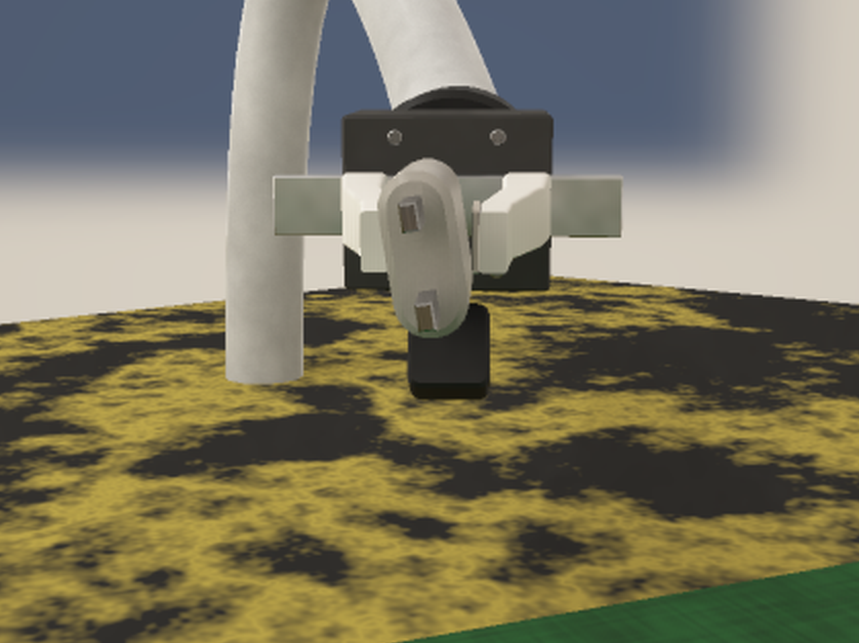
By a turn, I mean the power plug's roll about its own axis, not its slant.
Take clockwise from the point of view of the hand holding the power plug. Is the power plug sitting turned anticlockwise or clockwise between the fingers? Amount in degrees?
9° clockwise
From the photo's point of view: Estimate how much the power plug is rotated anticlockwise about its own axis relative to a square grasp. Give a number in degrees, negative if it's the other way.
9
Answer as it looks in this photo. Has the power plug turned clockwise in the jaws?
No
